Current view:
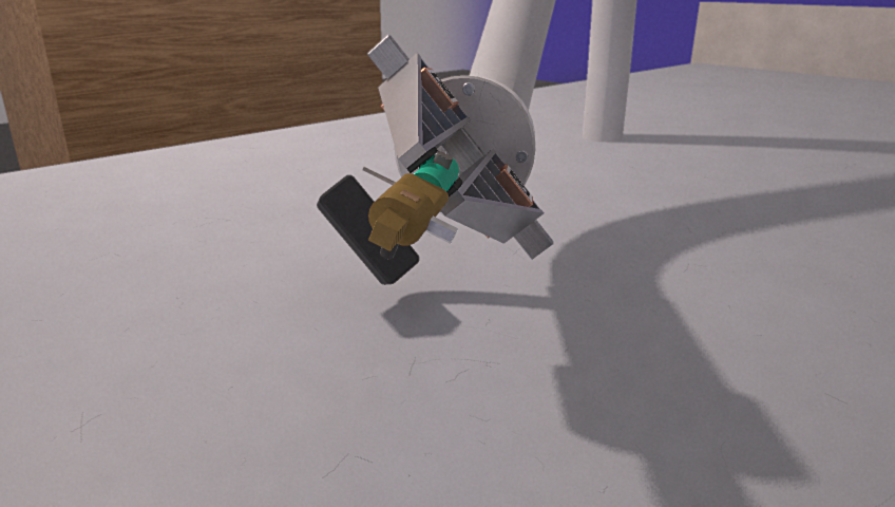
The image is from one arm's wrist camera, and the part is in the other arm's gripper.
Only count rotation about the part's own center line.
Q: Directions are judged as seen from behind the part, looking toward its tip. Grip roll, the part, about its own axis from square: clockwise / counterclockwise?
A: clockwise

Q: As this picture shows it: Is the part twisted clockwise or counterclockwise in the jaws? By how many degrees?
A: 26° counterclockwise

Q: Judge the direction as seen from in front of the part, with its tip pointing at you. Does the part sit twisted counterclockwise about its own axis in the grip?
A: yes
